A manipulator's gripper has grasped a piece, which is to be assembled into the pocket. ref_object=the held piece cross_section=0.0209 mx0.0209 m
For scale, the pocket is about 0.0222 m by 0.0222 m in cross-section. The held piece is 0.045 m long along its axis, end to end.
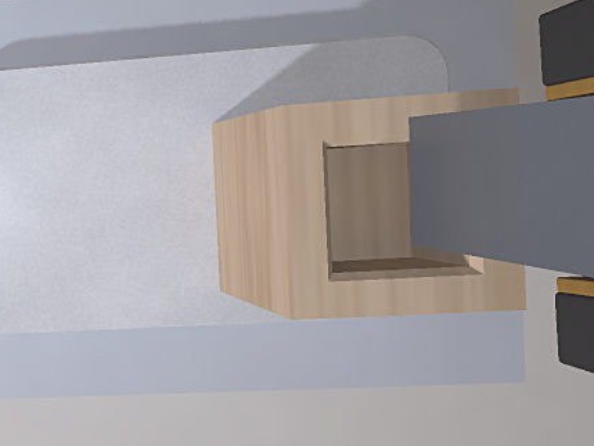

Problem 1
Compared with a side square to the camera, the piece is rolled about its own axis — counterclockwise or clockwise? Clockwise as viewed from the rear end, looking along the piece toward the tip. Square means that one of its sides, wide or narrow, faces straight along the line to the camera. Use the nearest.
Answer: Counterclockwise
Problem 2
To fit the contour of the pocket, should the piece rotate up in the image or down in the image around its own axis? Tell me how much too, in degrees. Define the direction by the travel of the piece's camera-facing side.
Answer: 0.0°
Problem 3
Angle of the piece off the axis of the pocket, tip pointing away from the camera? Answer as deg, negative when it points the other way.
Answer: 1.1
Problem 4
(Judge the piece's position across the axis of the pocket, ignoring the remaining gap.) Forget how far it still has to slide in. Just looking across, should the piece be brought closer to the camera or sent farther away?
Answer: closer
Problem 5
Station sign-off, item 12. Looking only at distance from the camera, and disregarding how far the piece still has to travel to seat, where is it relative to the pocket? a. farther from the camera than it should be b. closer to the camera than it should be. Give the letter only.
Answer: a
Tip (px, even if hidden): (478, 177)
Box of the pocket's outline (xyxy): [330, 136, 475, 273]
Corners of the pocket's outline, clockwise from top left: (330, 146), (470, 136), (475, 267), (336, 273)
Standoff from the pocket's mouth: 6.5 mm
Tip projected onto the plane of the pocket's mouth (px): (451, 177)
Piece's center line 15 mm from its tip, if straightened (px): (556, 175)
